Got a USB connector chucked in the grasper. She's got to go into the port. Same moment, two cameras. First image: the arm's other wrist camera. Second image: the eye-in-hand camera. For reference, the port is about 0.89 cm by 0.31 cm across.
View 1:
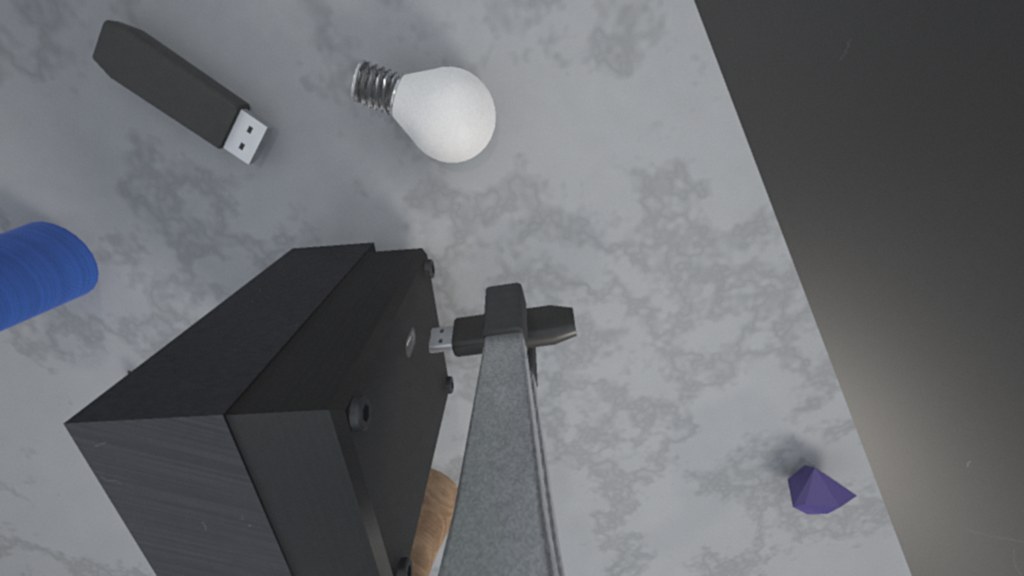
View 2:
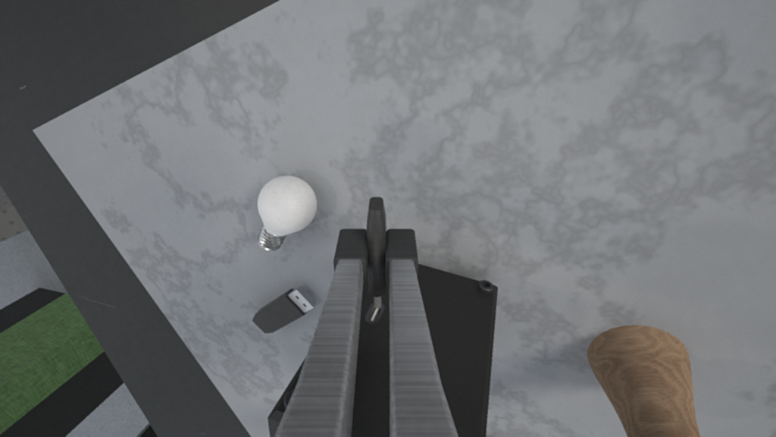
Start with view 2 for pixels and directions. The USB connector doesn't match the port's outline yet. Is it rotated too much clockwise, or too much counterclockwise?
It's rotated too much counterclockwise.

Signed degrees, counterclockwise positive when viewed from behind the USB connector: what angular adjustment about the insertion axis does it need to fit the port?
-18

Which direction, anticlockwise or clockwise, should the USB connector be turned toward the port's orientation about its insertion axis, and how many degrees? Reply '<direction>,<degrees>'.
clockwise,18

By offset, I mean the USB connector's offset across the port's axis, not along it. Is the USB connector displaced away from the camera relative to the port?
Yes

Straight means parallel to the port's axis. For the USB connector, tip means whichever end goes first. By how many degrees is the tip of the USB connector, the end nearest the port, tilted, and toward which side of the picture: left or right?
6° to the right

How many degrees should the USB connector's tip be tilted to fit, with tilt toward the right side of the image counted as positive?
-6°
